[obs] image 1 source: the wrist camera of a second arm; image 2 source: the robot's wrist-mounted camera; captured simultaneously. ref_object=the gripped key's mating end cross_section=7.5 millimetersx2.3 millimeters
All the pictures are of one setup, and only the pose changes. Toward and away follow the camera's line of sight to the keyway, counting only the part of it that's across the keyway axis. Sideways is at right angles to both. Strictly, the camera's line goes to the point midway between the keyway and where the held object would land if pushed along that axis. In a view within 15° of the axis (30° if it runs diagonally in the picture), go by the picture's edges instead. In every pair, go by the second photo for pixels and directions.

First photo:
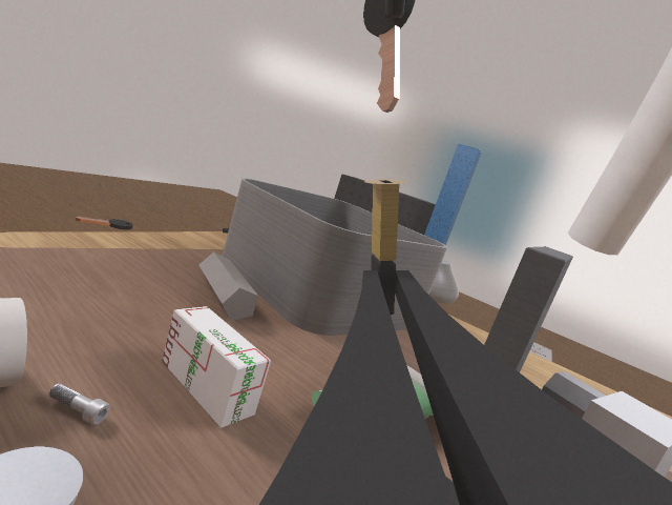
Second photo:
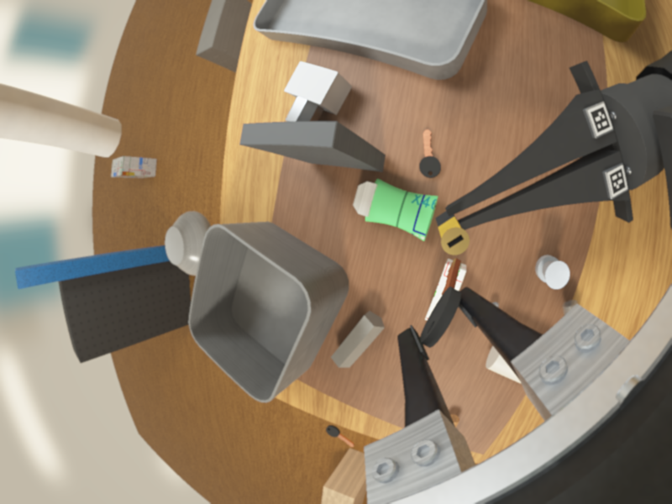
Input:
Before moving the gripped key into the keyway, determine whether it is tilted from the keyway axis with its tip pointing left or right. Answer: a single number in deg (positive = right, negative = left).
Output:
16
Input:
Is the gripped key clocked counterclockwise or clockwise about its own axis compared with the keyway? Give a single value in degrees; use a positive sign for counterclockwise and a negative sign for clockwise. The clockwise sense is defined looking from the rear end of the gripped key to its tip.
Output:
32
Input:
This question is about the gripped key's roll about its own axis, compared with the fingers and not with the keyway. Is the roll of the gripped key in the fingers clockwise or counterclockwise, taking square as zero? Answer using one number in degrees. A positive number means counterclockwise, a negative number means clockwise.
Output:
30

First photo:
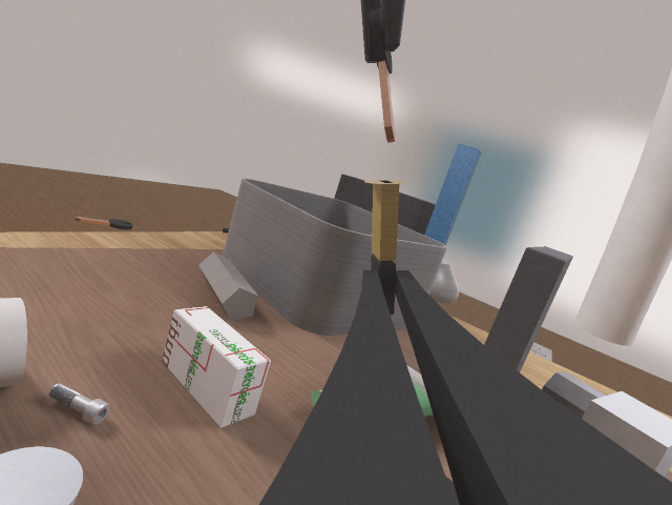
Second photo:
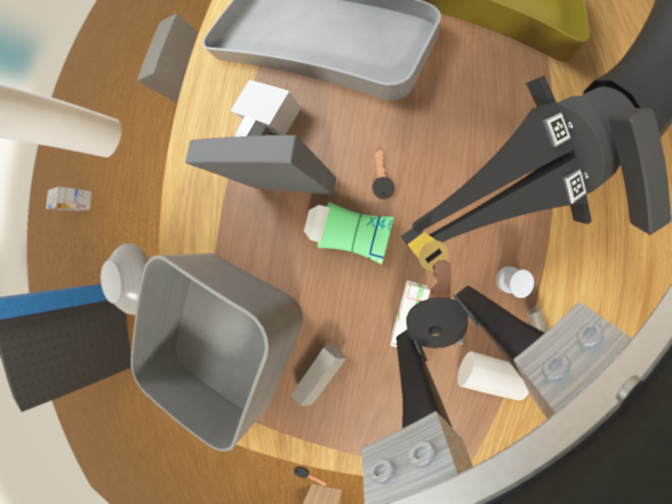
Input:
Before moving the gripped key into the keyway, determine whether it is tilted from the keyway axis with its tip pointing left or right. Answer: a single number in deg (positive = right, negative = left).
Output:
19
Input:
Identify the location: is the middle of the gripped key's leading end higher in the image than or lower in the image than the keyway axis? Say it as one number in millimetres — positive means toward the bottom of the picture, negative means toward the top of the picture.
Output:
-1
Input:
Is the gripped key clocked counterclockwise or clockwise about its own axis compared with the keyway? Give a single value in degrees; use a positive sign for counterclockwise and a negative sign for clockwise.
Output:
-26
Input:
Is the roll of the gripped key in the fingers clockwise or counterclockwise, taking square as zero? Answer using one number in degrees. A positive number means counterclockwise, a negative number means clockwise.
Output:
-26

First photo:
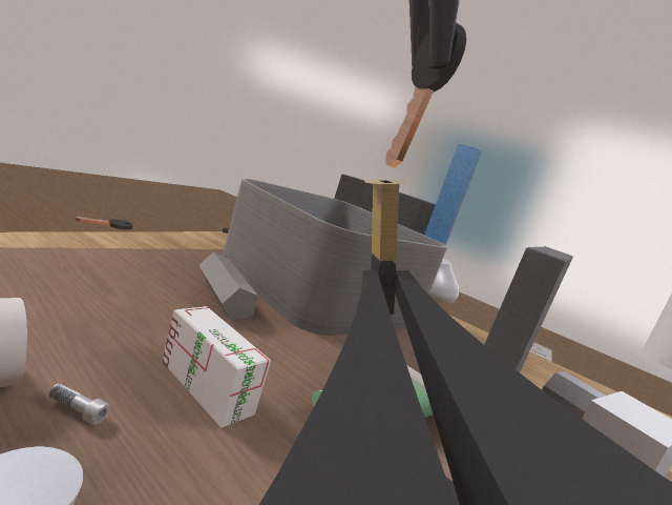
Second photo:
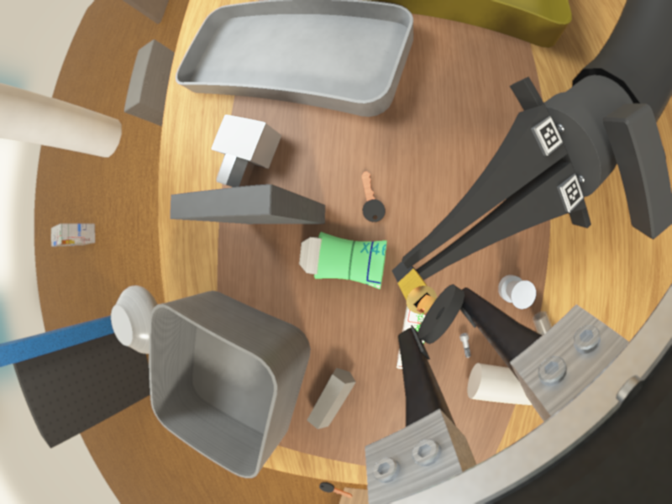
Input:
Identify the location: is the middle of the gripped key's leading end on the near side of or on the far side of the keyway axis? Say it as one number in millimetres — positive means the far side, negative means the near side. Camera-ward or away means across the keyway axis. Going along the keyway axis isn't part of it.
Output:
-1
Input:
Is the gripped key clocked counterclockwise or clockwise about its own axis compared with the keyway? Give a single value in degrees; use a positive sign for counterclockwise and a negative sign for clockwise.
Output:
12
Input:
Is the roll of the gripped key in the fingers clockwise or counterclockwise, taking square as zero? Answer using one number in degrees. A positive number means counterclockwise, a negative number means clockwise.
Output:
21

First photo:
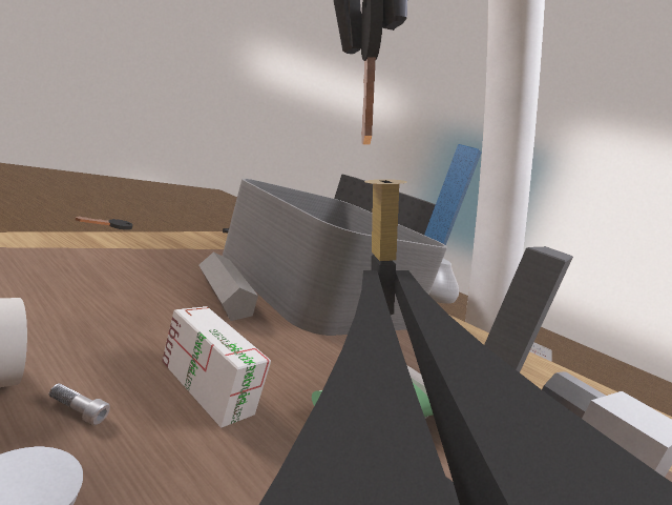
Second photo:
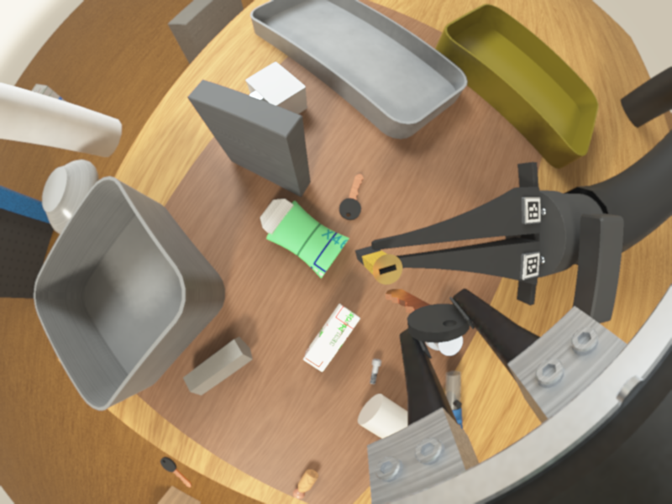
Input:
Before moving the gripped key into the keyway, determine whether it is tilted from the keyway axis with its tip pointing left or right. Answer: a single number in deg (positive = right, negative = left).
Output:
-8
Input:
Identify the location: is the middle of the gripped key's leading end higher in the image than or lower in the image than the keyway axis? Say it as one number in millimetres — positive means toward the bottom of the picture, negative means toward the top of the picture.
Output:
6
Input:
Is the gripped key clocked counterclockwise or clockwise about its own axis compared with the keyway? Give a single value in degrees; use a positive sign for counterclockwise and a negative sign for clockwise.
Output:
-5
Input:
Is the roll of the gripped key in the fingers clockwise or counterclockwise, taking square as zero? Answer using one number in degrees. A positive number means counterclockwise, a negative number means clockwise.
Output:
-30
